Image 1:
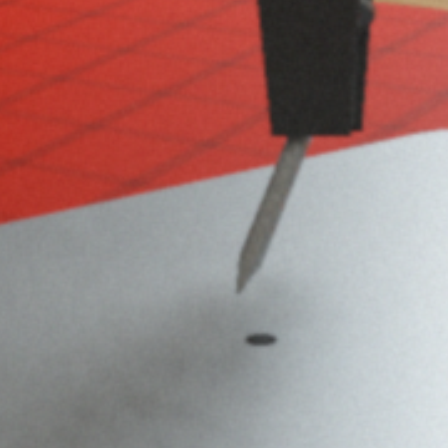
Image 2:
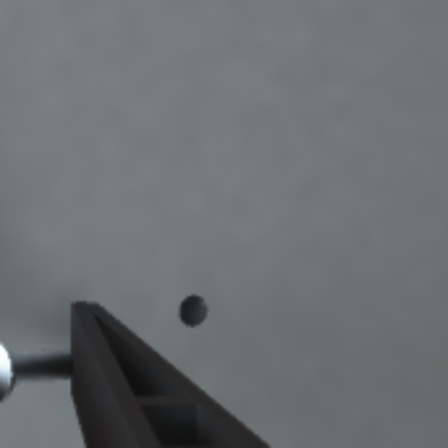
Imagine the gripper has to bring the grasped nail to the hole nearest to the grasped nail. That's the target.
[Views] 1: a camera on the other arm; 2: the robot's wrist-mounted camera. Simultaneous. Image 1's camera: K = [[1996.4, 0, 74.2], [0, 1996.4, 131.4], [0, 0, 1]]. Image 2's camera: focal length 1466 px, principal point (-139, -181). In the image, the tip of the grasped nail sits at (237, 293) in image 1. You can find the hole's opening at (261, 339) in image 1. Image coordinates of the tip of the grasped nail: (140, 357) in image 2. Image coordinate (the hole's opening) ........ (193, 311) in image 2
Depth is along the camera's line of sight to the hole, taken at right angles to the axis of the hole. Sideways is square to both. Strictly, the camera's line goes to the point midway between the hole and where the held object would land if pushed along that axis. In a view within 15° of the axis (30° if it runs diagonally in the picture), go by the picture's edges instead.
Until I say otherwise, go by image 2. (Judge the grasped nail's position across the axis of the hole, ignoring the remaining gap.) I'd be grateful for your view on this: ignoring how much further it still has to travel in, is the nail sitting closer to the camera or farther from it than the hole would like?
closer

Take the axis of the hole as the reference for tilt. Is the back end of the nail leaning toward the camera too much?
Yes

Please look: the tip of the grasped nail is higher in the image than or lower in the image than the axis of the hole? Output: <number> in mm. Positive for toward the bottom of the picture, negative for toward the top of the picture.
7.8

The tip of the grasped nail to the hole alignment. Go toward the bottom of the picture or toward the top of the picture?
Up

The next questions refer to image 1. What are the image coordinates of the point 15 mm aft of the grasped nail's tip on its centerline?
(280, 184)

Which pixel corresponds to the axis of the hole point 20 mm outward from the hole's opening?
(259, 171)

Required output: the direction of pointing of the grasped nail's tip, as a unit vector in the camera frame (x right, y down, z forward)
[-0.38, 0.84, -0.39]

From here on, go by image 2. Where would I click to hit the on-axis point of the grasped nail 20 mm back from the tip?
(71, 363)

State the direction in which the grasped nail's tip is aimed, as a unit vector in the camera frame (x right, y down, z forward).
[0.51, 0.27, 0.82]

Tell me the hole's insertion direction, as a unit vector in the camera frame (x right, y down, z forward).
[-0.25, 0.03, 0.97]

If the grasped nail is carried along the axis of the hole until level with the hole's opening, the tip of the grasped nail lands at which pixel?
(131, 350)

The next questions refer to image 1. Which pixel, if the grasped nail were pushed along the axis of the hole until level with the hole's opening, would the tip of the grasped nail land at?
(237, 311)
